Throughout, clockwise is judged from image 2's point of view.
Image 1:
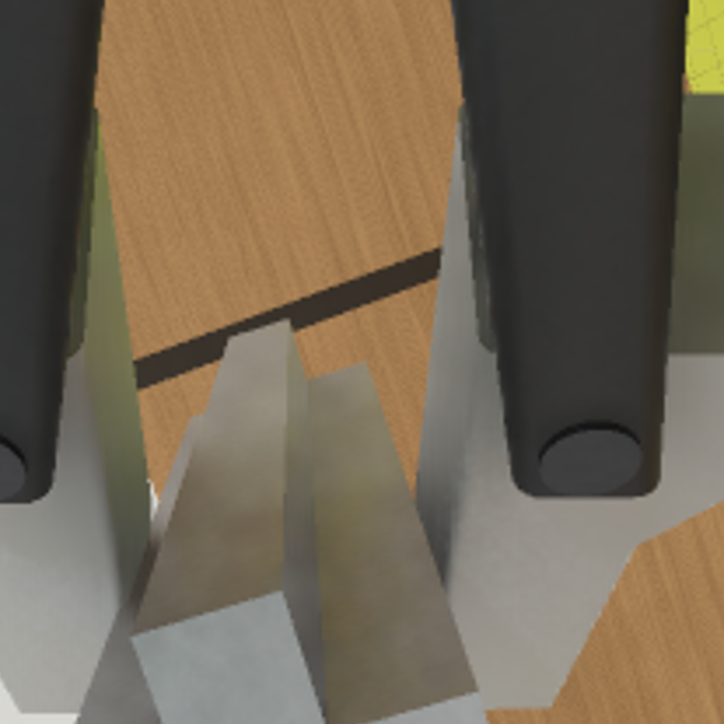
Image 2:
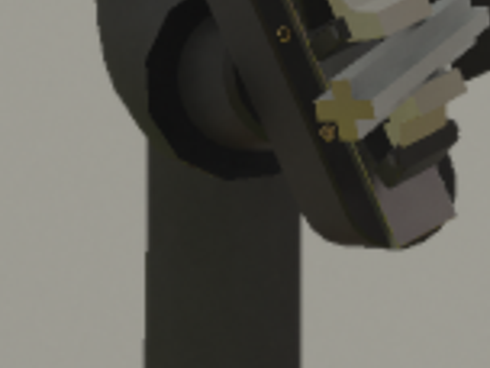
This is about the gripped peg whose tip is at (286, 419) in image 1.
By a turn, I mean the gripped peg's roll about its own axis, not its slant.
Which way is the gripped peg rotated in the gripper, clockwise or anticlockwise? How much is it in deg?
17 deg clockwise

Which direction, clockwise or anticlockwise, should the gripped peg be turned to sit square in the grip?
anticlockwise
